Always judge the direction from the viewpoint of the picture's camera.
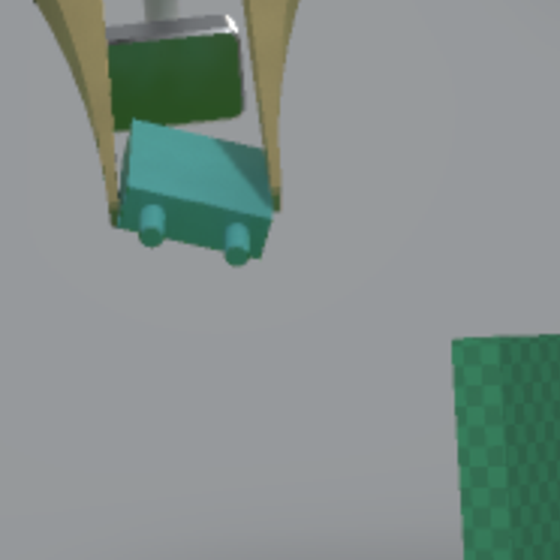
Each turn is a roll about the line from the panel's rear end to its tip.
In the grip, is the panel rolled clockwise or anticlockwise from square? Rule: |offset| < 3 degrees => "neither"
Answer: Clockwise
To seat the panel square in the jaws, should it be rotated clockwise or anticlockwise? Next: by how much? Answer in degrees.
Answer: Anticlockwise, 18 degrees
